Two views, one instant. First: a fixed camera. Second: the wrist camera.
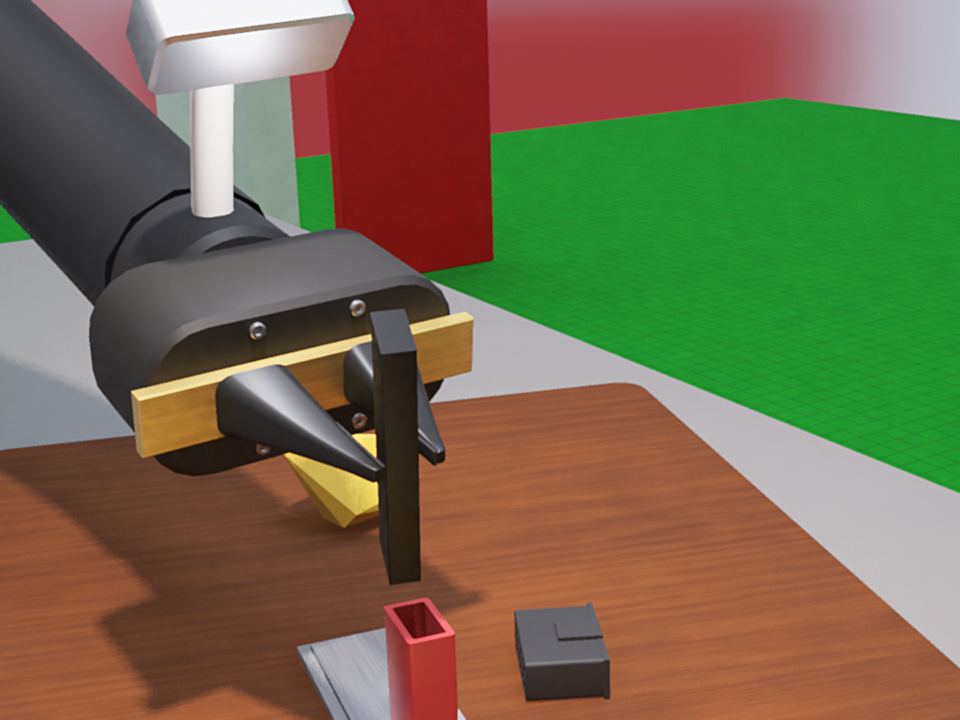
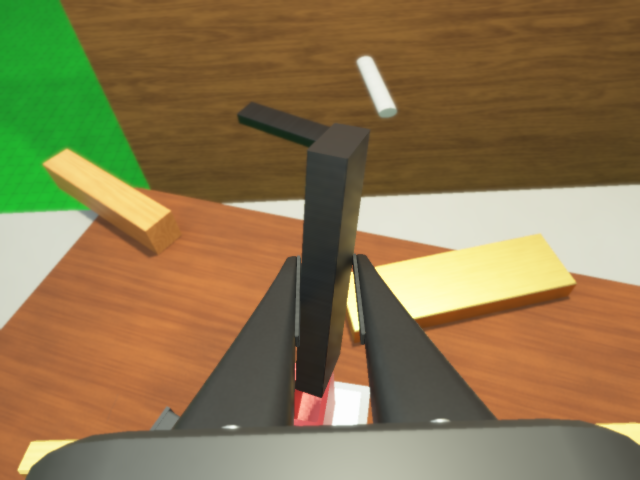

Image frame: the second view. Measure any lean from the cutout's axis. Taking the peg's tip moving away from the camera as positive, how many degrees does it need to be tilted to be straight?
14°
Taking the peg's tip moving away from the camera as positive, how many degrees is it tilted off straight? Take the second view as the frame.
-14°
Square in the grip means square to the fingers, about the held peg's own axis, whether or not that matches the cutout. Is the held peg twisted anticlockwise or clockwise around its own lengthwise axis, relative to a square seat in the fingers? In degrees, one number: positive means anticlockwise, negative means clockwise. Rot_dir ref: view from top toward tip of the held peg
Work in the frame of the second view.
-20
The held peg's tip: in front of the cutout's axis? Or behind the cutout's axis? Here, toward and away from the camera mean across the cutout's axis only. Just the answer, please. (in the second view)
In front
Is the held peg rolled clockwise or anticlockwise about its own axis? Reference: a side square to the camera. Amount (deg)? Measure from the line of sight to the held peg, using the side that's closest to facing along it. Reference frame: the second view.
Clockwise, 15 degrees
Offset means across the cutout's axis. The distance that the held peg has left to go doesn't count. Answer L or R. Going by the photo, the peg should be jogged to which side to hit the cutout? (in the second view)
L
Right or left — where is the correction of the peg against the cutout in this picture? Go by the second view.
Left
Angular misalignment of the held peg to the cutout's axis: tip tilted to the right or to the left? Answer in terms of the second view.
Left
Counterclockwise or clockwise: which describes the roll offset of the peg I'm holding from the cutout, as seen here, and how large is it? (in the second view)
Clockwise, 9°.
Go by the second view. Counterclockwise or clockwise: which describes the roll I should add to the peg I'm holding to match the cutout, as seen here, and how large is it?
Counterclockwise, 9°.
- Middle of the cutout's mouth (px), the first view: (418, 620)
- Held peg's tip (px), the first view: (399, 559)
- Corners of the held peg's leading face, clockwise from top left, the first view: (379, 539), (410, 535), (421, 580), (389, 585)
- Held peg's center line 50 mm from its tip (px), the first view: (396, 427)
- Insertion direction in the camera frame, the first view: [0.03, 0.95, 0.31]
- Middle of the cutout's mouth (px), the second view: (308, 391)
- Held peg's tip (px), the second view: (318, 370)
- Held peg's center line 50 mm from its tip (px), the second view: (329, 251)
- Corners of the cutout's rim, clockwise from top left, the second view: (300, 363), (327, 367), (317, 422), (289, 417)
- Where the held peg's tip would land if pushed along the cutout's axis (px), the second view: (321, 393)
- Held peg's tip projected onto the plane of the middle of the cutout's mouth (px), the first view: (403, 623)
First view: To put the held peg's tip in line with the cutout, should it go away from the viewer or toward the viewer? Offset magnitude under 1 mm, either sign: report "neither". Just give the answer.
Away
